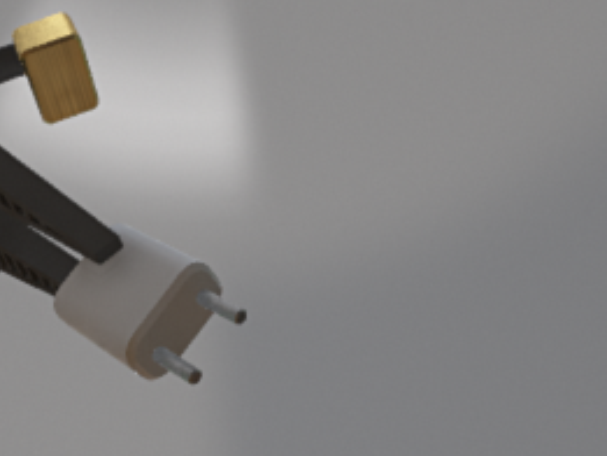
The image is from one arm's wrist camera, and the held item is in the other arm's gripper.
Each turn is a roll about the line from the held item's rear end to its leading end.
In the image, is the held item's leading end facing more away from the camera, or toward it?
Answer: Toward
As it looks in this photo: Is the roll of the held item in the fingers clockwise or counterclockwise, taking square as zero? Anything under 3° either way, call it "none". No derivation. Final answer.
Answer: Counterclockwise
